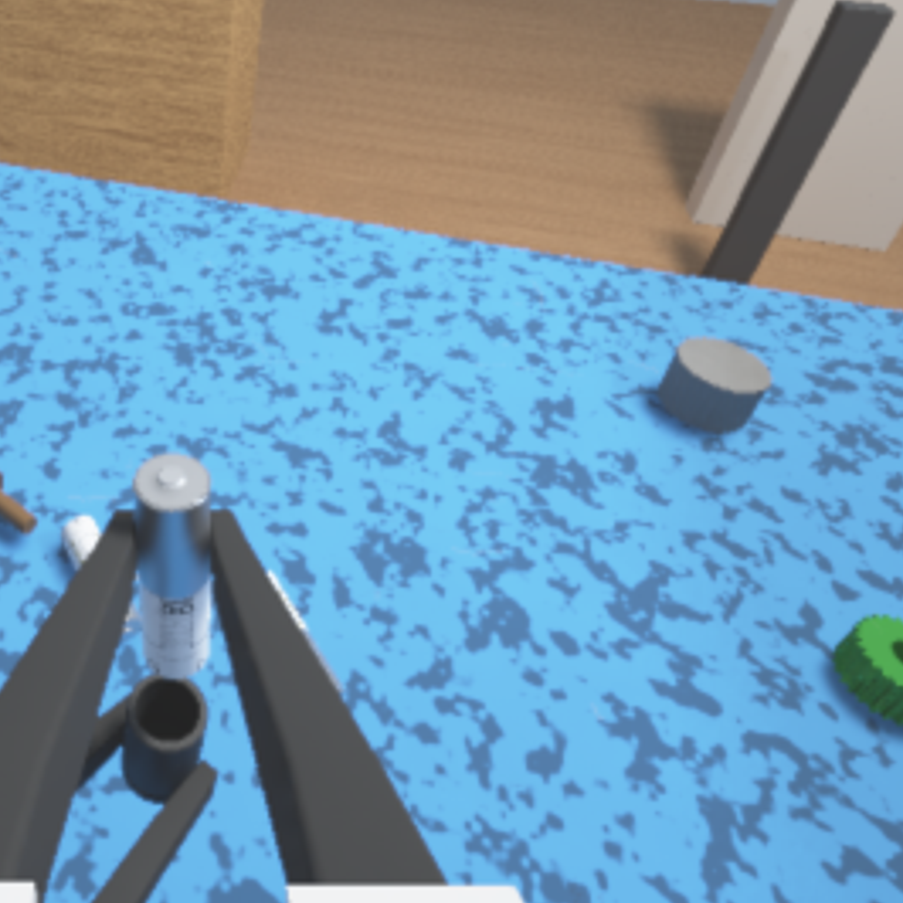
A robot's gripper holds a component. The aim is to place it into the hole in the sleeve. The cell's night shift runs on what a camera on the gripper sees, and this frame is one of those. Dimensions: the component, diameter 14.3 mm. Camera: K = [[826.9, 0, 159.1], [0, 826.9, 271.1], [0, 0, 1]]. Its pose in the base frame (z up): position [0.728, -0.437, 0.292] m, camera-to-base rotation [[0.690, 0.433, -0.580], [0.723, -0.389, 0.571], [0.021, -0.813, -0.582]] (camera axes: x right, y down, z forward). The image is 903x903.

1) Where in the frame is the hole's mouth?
[167, 708]

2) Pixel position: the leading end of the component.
[175, 648]

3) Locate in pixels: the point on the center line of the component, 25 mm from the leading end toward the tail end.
[173, 570]

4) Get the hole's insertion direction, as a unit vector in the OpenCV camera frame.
[-0.09, 0.85, 0.52]

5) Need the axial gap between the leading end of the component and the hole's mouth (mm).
22.4 mm

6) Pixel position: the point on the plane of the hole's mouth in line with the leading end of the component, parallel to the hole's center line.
[166, 708]

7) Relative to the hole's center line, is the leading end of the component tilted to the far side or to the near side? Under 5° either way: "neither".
neither

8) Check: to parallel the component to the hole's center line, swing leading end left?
Yes

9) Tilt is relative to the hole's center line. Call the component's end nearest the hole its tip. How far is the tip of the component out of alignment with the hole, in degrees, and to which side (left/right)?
6.2 degrees, right

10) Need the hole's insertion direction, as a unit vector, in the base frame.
[0.01, -0.10, -1.00]

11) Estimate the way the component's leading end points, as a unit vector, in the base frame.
[0.08, -0.01, -1.00]

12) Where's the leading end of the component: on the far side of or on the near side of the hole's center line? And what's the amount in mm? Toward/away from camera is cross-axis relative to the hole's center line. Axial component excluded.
0.0 mm

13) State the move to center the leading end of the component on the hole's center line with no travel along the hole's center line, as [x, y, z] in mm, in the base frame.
[0.3, 0.2, 0.0]
